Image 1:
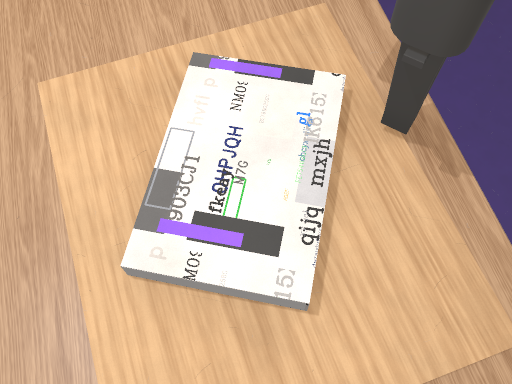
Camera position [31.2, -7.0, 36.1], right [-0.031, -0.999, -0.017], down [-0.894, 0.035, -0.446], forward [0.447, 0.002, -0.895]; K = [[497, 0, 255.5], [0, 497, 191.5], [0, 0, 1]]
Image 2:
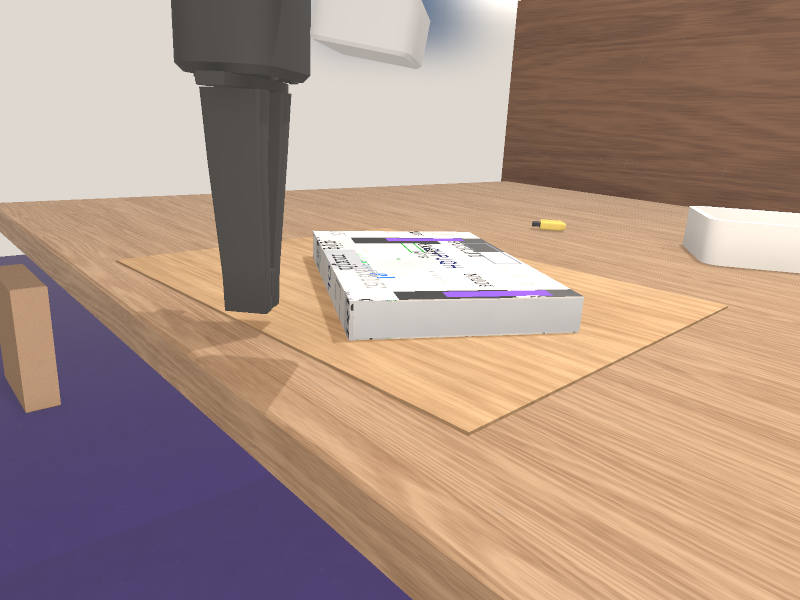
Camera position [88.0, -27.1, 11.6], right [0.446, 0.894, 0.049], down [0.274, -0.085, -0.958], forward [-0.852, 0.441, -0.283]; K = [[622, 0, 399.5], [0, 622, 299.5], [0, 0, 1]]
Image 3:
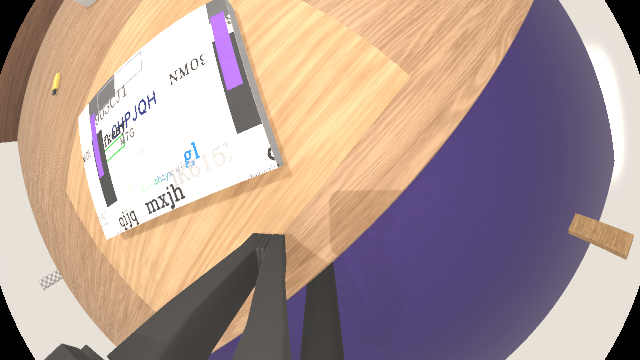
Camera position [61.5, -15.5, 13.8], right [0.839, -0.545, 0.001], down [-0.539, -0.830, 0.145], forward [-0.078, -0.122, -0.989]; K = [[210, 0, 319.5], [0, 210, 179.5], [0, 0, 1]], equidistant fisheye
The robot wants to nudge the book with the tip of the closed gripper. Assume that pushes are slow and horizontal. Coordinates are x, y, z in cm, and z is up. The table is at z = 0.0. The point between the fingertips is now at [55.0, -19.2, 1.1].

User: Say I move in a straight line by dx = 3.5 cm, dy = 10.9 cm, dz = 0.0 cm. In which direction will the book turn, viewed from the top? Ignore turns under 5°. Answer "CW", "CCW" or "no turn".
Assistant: CCW

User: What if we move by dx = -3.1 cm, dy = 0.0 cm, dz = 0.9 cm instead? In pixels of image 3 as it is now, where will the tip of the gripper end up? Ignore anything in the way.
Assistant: [233, 273]

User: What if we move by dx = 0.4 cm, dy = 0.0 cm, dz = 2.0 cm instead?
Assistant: [267, 261]

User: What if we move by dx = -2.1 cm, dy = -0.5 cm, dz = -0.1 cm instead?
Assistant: [252, 266]

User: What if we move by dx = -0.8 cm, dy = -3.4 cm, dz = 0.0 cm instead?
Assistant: [289, 288]

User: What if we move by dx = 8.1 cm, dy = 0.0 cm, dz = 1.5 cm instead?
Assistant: [380, 190]

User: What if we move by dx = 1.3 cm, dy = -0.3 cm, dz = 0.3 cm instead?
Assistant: [286, 245]
